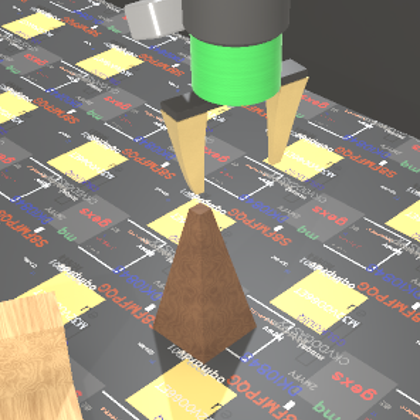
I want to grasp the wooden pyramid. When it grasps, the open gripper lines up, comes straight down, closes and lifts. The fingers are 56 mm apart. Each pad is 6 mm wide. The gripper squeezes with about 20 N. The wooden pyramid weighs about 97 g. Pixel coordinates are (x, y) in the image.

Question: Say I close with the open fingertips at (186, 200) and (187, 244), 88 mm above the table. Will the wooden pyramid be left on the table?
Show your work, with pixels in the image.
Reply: Way in: a finger hits the wooden pyramid at (190, 241).
Answer: Yes.
